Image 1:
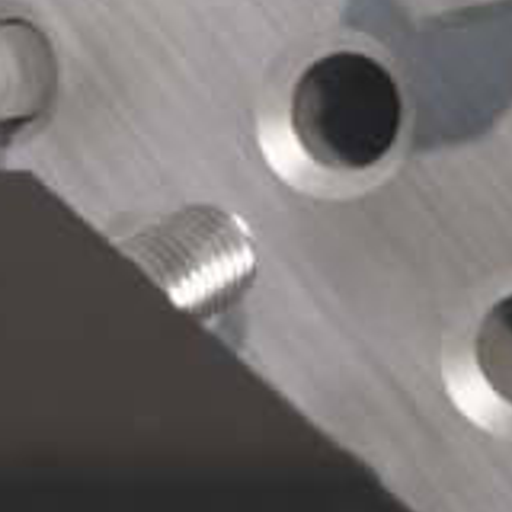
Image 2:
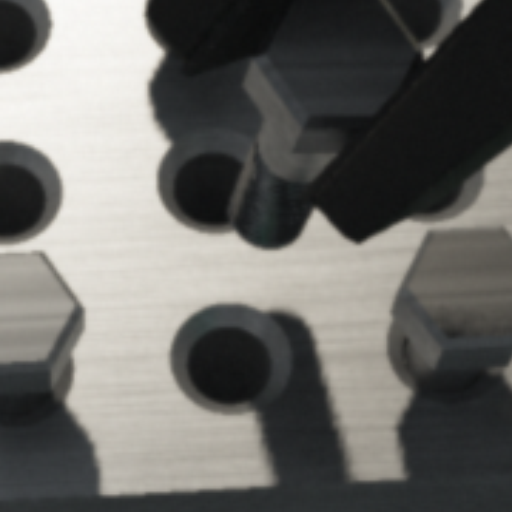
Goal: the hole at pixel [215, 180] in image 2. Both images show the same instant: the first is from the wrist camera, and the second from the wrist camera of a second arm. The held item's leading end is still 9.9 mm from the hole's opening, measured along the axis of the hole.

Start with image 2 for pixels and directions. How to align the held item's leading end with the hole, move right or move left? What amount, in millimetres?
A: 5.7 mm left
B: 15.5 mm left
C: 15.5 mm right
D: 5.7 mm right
A
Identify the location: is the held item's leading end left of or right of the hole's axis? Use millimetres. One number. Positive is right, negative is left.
5.7
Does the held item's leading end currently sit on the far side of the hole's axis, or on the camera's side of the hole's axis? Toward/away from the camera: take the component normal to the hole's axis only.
Camera's side
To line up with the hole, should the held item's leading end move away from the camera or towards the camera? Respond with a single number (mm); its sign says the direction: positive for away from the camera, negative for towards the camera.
8.0
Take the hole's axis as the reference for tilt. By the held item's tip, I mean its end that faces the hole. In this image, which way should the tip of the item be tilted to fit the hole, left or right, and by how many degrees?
Right, 5 degrees
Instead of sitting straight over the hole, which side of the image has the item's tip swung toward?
Left
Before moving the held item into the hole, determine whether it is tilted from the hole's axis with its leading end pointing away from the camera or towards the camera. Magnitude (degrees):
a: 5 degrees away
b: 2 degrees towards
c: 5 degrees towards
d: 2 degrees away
a
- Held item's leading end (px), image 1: (212, 254)
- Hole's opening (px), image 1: (332, 114)
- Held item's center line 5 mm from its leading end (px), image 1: (173, 273)
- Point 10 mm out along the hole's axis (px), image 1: (265, 129)
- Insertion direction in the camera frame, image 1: [0.66, -0.22, 0.72]
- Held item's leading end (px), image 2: (267, 214)
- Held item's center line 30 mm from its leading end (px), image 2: (326, 86)
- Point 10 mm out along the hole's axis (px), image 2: (221, 133)
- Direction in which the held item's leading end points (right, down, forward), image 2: [-0.06, 0.22, 0.97]
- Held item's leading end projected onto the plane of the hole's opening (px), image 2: (259, 257)
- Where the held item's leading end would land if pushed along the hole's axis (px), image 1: (279, 233)
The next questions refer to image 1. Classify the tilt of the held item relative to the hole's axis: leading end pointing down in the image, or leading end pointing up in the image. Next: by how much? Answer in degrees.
Up, 6 degrees
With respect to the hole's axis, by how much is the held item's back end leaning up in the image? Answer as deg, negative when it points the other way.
-6
